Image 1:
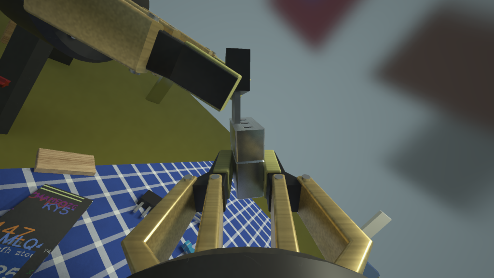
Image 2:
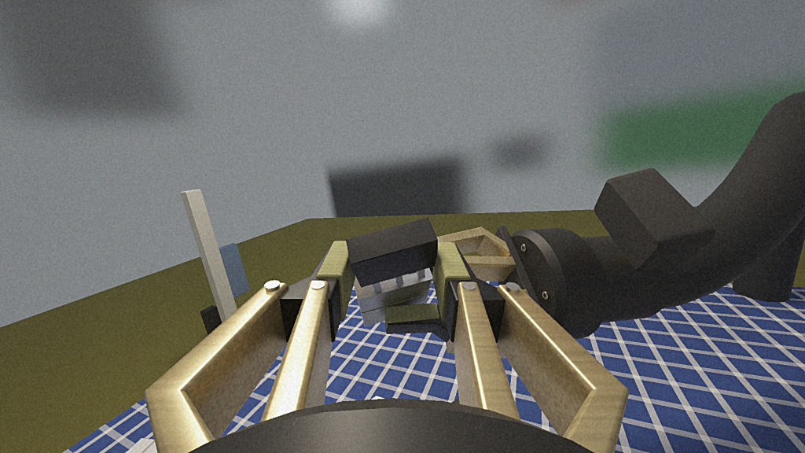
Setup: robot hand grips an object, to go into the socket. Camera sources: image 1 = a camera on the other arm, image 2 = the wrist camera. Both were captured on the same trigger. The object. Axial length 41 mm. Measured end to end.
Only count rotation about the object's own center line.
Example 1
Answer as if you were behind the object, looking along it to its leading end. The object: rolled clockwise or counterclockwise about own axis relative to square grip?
Counterclockwise

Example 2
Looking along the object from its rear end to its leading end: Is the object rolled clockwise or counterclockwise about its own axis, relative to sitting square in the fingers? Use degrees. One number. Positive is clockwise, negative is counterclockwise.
-15

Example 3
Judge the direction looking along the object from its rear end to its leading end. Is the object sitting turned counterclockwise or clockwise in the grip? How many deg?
Counterclockwise, 15 deg

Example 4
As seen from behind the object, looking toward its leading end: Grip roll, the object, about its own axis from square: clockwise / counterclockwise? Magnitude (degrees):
Counterclockwise, 15 deg
